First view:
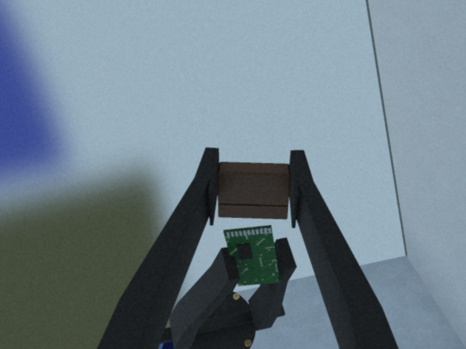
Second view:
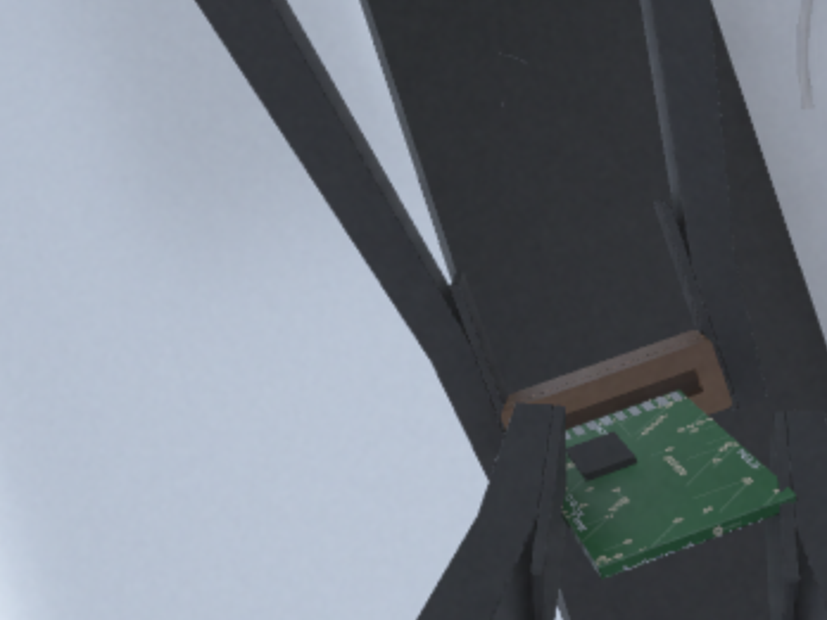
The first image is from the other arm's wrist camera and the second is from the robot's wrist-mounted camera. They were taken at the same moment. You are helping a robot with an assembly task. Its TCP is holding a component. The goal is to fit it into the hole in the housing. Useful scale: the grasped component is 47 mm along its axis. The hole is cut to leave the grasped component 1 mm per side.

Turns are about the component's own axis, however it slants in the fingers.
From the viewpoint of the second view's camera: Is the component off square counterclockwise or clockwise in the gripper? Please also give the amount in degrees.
17.4° counterclockwise
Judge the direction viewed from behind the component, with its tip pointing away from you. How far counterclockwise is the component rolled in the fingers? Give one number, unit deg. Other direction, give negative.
17.4
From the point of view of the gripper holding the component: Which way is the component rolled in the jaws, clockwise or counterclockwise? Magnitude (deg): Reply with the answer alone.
17.4° counterclockwise
